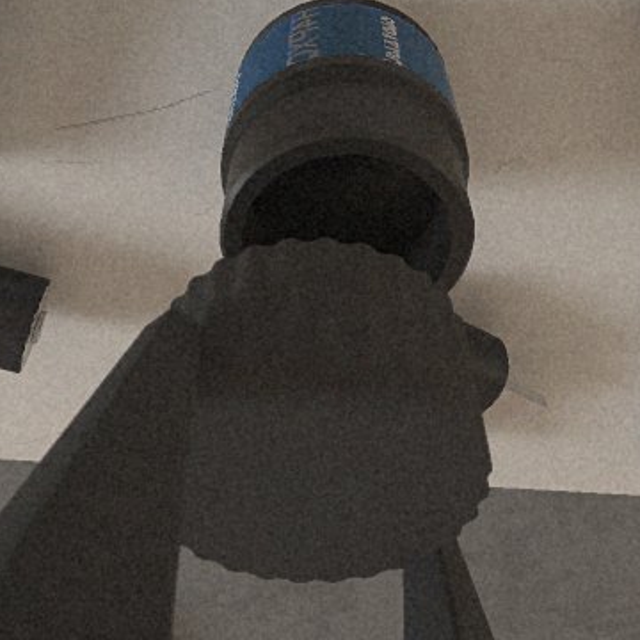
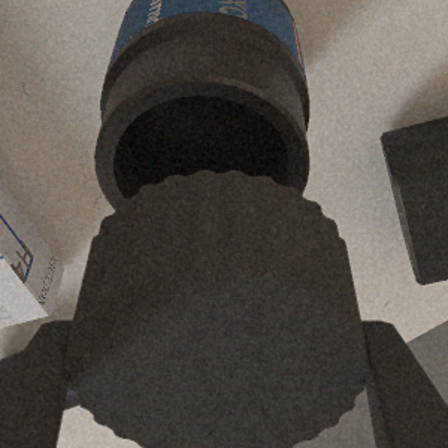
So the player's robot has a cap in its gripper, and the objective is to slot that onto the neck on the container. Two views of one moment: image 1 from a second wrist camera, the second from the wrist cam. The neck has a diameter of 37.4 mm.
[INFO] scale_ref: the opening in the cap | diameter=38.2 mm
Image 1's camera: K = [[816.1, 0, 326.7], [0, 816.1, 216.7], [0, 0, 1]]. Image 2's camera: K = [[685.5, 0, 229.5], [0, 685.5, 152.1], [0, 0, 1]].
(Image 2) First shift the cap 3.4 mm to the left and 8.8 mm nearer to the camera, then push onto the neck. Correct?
Yes. It's already straight, so go ahead.

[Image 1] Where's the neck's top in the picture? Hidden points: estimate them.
(346, 244)

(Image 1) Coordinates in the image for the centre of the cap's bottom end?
(313, 360)

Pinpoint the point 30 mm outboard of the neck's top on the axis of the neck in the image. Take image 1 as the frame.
(352, 401)

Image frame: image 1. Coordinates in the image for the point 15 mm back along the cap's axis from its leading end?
(311, 449)

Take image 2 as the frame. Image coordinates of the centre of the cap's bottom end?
(218, 273)

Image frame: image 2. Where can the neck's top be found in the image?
(202, 171)

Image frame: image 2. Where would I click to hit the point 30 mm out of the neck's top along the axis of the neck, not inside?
(195, 303)

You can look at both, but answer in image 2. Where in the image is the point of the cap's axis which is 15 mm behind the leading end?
(217, 348)

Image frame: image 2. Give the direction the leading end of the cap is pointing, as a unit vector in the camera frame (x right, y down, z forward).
[0.00, -0.58, 0.81]

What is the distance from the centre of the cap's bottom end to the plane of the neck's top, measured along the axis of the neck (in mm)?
15.5 mm

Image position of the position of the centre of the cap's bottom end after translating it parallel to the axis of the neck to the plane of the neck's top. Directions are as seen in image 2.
(219, 211)

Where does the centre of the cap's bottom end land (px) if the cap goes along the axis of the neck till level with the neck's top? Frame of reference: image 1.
(314, 286)
